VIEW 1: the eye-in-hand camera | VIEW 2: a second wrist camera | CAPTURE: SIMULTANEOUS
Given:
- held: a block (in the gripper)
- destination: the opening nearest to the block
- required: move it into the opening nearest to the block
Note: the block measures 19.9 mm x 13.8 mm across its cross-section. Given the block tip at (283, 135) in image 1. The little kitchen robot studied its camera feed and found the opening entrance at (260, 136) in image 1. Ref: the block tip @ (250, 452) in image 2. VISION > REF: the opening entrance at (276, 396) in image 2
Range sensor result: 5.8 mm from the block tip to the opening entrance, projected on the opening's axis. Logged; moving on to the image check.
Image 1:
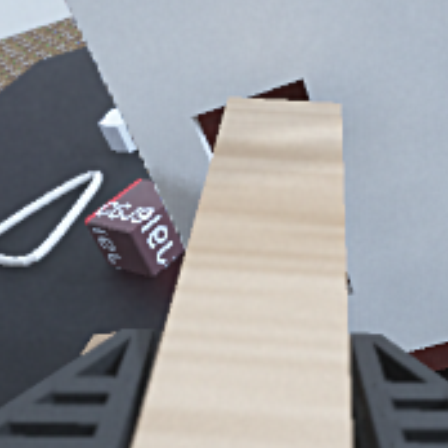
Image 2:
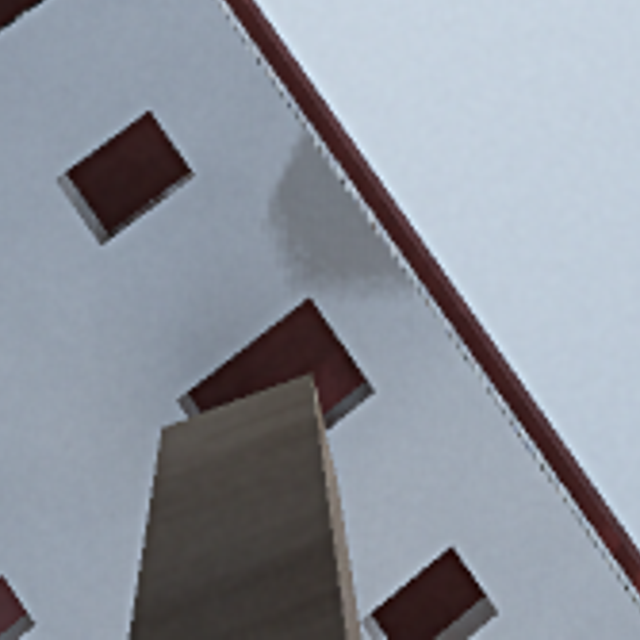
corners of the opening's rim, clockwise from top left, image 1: (191, 117), (303, 78), (327, 155), (222, 189)
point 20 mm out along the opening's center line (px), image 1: (260, 184)
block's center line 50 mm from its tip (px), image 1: (263, 309)
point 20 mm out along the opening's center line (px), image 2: (271, 491)
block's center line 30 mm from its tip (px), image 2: (251, 608)
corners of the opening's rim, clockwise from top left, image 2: (176, 400), (309, 296), (375, 391), (243, 498)
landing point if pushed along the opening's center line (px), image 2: (252, 426)
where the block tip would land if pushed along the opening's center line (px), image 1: (282, 123)
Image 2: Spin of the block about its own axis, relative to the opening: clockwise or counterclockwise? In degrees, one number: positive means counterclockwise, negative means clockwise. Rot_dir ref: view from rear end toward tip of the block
-21
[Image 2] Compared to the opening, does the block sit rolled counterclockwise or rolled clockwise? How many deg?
clockwise, 21°
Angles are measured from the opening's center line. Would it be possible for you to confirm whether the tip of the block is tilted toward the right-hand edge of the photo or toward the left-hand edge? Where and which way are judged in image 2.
It is tilted toward the left-hand edge.
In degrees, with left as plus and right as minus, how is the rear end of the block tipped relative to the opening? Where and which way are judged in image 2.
-3°
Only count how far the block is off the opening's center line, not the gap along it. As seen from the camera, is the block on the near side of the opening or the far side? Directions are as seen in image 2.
far
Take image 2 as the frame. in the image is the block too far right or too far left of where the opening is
too far left
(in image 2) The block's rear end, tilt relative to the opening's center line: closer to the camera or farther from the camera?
closer
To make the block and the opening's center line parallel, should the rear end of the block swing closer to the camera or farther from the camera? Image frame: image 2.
farther
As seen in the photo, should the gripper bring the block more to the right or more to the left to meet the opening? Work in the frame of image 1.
It should bring it more to the left.
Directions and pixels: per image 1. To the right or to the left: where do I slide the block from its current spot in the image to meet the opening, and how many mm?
To the left, 4.2 mm
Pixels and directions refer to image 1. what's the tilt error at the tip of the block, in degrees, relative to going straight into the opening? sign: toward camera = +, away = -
+3°
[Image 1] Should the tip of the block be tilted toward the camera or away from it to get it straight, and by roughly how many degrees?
Away from the camera, 3°
